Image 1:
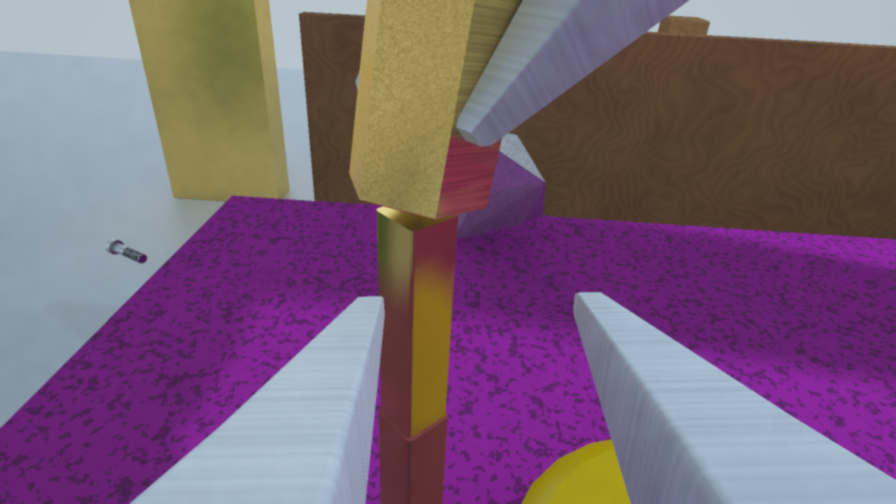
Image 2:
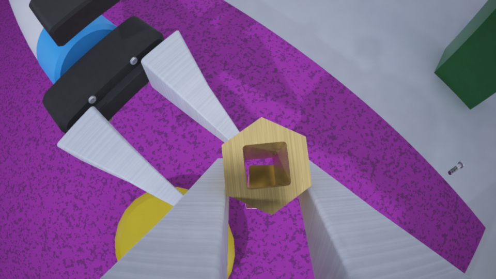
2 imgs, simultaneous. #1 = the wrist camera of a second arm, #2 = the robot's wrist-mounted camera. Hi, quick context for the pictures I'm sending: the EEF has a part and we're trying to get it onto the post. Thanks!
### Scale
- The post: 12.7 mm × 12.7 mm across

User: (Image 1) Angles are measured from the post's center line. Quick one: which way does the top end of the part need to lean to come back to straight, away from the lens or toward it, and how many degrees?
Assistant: Toward the lens, 4°
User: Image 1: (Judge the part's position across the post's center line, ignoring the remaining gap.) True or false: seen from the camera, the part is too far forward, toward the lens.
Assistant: True
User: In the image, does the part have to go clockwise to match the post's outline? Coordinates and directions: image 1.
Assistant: Yes.
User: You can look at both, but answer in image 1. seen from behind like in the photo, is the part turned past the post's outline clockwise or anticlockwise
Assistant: anticlockwise
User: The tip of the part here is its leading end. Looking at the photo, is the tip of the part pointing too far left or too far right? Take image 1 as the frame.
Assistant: It's pointing too far left.
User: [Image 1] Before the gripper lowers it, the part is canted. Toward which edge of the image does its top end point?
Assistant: Right
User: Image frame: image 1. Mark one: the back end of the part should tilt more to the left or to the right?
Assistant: left
